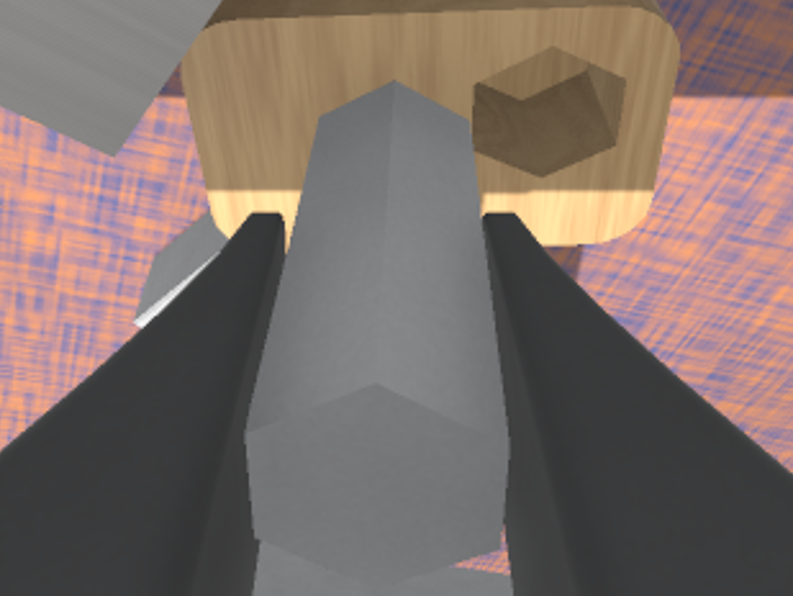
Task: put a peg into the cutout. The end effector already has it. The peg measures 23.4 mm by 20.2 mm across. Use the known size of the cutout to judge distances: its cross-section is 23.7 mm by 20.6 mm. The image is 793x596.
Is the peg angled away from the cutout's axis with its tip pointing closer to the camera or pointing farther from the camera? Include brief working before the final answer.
Tip at [393, 155]
30 mm back along its center line: [384, 333]
If it were straight, that would be at [397, 367]
The difference has a component of 31.8 px closer to the camera
At about 6.25 px/mm, that's 31.8 / 6.25 = 5.1 mm
Its tail end leans asin(5.1 / 30) = 10° that way, so its tip points farther from the camera
=> farther
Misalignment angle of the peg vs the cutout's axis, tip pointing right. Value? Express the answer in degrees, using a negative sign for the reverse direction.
1
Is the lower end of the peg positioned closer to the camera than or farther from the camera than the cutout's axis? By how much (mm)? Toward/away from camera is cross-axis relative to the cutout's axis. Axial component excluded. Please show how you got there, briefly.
Tip at [393, 155], cutout at [546, 115]
Gap along the axis ≈ 3.5 mm
Pushed straight in, it lands at [393, 138]
Its miss has a component of 1.9 px farther from the camera
Scale that way ≈ 5.44 px/mm
Offset = 1.9 / 5.44 = 0.3 mm
=> farther, 0.3 mm
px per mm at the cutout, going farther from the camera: 5.5
